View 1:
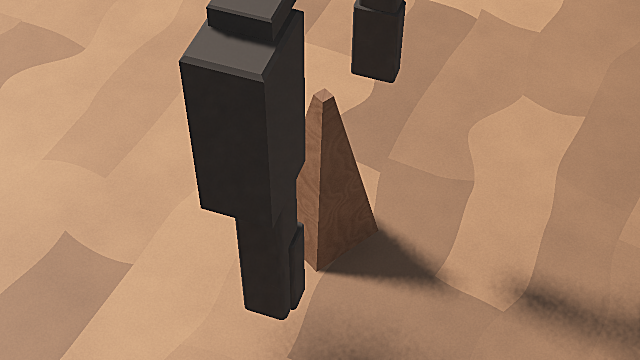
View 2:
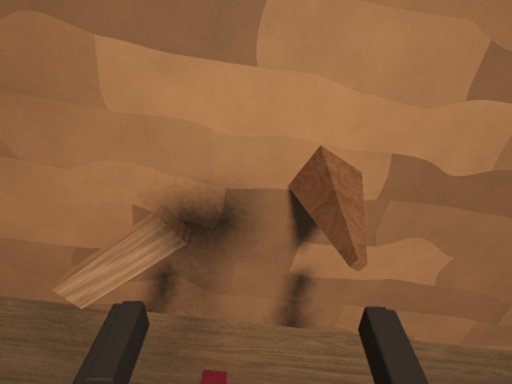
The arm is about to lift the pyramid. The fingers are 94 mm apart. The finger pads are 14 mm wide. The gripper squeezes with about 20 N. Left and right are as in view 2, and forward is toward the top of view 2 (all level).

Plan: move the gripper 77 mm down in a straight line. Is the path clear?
No
